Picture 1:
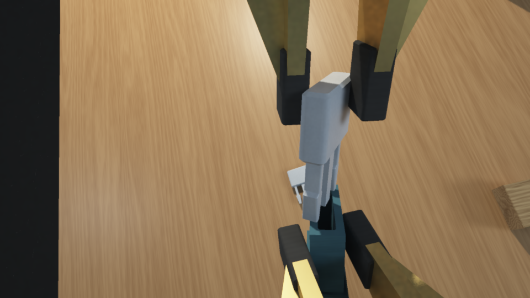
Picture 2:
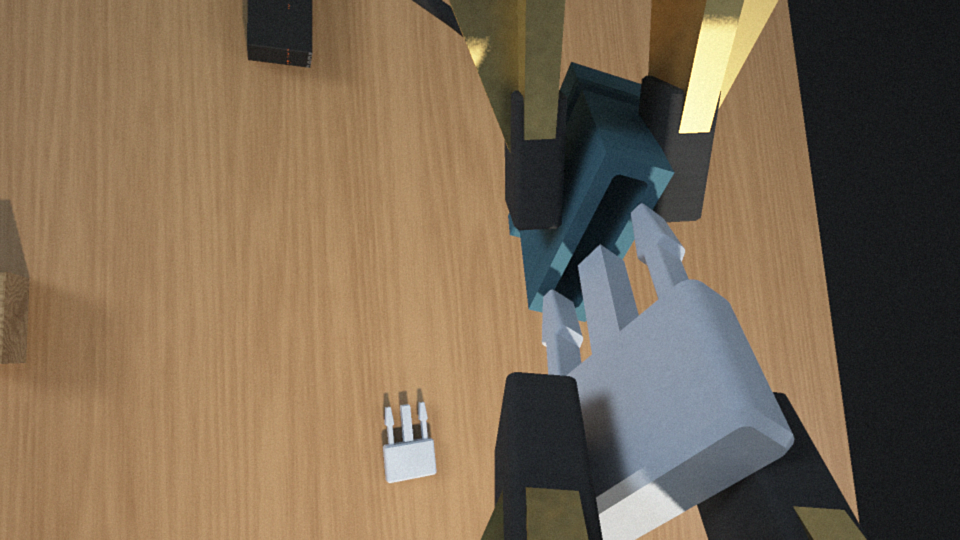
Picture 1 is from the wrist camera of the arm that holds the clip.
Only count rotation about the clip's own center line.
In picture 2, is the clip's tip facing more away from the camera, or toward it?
Away

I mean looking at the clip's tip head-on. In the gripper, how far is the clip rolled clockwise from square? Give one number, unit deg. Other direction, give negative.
-31

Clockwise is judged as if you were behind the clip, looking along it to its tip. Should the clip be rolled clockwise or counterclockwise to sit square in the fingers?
Counterclockwise

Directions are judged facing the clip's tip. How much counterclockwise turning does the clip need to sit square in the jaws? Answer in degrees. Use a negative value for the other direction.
-31

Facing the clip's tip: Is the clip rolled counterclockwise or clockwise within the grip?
Counterclockwise
